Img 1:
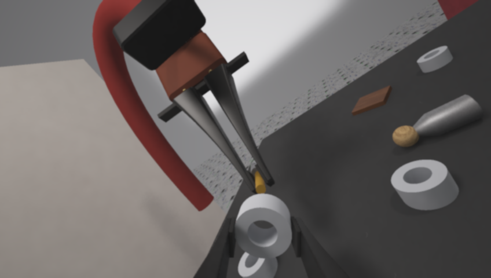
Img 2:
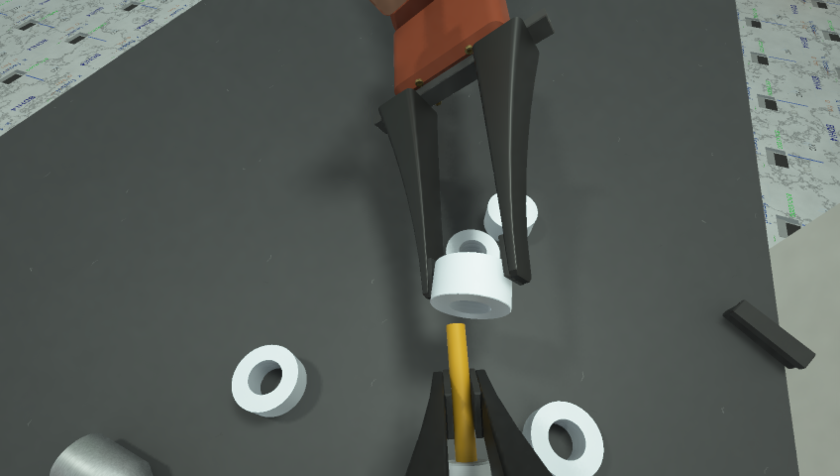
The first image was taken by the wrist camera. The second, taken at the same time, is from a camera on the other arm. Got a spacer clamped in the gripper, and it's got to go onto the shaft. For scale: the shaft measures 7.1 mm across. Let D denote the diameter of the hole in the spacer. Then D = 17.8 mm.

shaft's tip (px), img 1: x=260, y=189
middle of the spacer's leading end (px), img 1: x=264, y=217
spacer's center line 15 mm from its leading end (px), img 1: x=262, y=230
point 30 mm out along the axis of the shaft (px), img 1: x=263, y=205
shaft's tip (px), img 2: x=455, y=325
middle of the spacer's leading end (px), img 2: x=469, y=307
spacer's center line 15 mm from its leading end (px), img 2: x=472, y=274
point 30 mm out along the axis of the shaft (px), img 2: x=449, y=252
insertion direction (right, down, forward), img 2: [0.04, 0.91, -0.42]
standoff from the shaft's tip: 10.2 mm
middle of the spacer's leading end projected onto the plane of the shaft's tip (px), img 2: x=472, y=331
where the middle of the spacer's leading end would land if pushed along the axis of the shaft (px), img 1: x=263, y=210

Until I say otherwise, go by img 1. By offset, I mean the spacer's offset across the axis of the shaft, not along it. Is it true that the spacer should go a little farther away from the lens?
No

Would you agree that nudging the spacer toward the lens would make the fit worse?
No

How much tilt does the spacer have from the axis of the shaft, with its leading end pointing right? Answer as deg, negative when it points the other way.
8

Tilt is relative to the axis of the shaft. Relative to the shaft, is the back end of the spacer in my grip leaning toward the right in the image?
No

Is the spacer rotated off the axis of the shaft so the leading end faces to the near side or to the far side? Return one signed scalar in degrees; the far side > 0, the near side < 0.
-6

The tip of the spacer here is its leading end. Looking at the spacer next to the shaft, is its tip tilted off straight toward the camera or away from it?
Its tip is tilted off toward the camera.

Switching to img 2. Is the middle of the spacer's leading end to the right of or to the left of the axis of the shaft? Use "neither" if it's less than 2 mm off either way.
right
